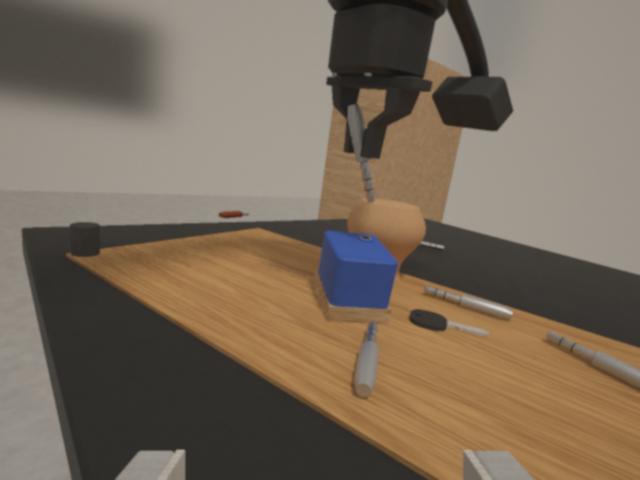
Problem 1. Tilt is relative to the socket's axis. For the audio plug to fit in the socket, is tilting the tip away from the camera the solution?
No
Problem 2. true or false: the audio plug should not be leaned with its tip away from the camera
true
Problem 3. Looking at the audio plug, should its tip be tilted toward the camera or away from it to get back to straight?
toward
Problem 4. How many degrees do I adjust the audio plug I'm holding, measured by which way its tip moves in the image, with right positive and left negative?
-21°
